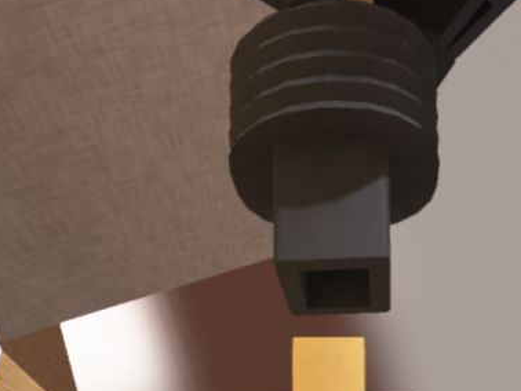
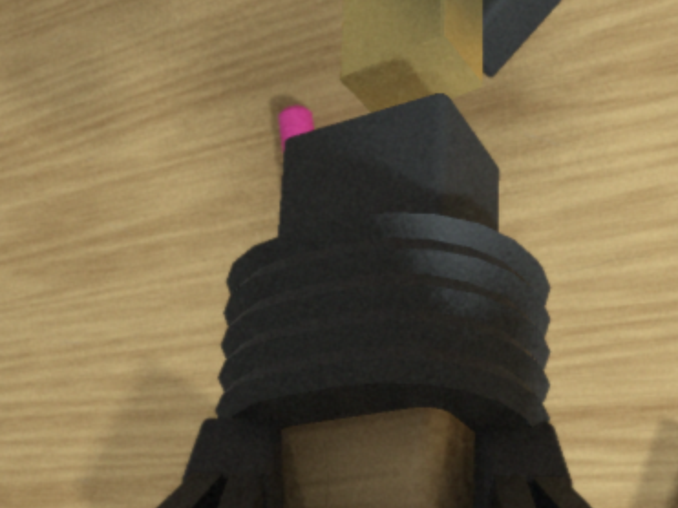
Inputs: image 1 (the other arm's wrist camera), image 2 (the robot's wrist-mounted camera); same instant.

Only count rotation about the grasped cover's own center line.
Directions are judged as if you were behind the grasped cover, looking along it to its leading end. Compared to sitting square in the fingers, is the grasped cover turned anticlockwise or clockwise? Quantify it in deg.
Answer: 28° anticlockwise
